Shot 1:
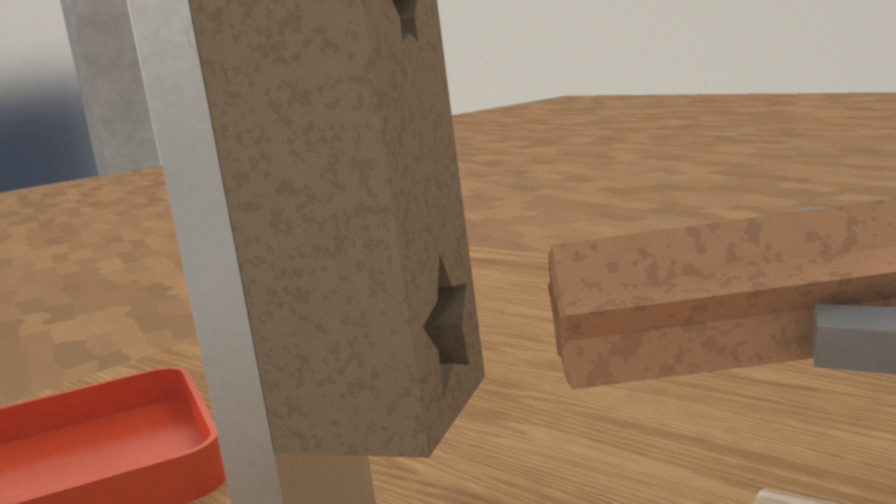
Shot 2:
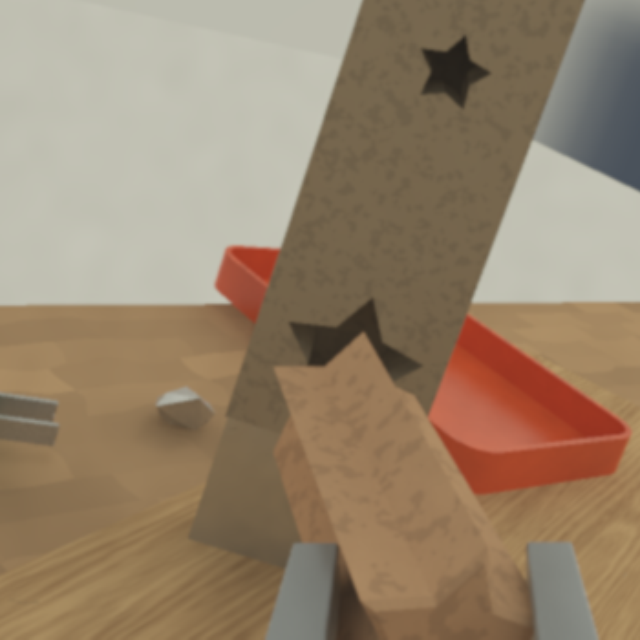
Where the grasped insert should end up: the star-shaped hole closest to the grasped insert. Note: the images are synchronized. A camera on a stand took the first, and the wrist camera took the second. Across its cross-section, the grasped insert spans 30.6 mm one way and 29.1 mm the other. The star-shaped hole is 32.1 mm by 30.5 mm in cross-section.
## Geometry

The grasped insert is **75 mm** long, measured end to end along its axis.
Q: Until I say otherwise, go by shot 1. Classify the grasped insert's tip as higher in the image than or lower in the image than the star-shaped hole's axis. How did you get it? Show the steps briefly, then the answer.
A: Tip at x=555, y=317, star-shaped hole at x=449, y=325
Gap along the axis ≈ 25.0 mm
Pushed straight in, it lands at x=446, y=320
Its miss has a component of 4.9 px toward the top of the picture
Scale that way ≈ 4.45 px/mm
Offset = 4.9 / 4.45 = 1.1 mm
Final answer: higher
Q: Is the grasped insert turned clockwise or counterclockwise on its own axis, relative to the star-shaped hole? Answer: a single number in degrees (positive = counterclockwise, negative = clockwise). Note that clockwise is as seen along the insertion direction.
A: -1
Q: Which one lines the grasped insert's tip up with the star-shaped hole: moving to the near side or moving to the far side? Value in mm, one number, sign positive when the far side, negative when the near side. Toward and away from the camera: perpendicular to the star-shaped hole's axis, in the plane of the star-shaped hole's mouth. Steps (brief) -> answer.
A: Shot 1: tip at x=555, y=317, star-shaped hole at x=449, y=325
Shot 2: tip at x=336, y=400, star-shaped hole at x=349, y=364
Let g be the gap along the axis, d the offset away from shot 1's camera, and s the offset downward in shot 1
s ≈ -1.1 mm
In shot 1 it looks 22.9 mm out along the axis: 0.94 g + 0.33 d = 22.9
In shot 2 it looks -1.2 mm across the axis (right is positive): 0.89 d - 0.47 s = -1.2
Solving: g = 25.0 mm, d = -1.9 mm
Final answer: 1.9
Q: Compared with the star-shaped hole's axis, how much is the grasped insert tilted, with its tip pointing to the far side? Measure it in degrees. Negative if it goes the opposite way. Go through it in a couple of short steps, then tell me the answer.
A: If it were straight, the grasped insert would be seen about 78° from end-on
It's seen about 94° from end-on
Its tail end leans 94 - 78 = 16° to the far side, so its tip points to the near side
Final answer: -16
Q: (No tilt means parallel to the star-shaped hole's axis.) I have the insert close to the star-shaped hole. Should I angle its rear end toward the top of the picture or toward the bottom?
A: Bottom
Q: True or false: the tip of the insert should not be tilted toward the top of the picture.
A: False
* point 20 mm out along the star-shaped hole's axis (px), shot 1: x=535, y=323
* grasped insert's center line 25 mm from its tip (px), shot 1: x=671, y=302
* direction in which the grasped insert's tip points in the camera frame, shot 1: [-0.99, 0.13, 0.03]
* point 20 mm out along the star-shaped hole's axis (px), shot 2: x=342, y=400
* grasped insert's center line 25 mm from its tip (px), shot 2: x=365, y=464
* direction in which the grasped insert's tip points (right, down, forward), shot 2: [-0.29, -0.31, 0.90]
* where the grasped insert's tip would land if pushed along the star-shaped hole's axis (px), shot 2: x=344, y=355
